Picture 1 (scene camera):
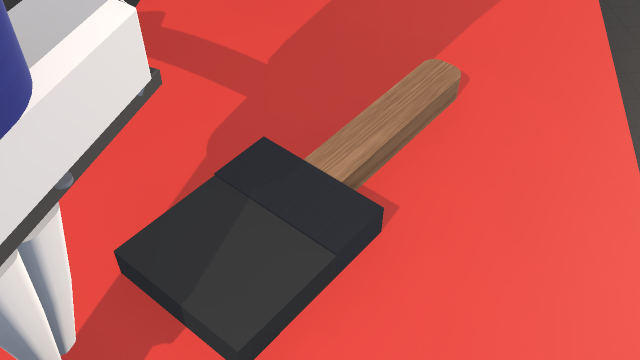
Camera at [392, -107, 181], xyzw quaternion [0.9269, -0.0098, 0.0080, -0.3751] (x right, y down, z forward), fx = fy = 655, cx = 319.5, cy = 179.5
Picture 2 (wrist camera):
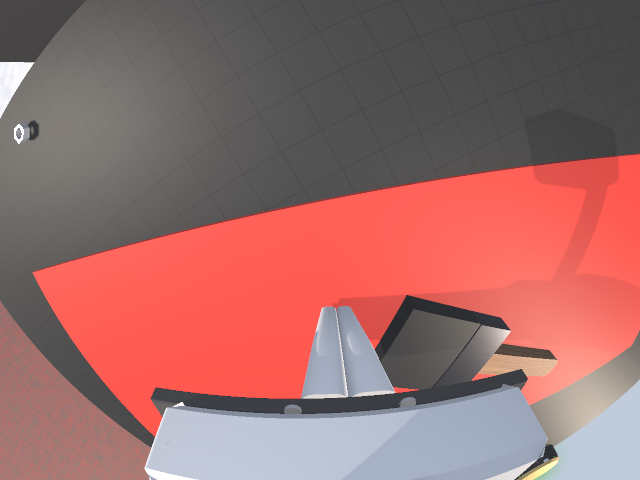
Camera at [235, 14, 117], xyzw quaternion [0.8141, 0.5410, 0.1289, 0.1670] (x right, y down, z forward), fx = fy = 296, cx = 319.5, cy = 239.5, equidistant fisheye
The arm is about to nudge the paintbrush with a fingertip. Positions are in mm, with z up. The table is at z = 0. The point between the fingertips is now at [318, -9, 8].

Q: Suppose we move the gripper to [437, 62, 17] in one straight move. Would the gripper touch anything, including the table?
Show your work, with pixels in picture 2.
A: Path of the gripper's tip: [336, 311] to [487, 398]
Height above the table: 8 mm to 17 mm
After 28 mm, a finger hits the paintbrush at [404, 366].
Answer: Yes.
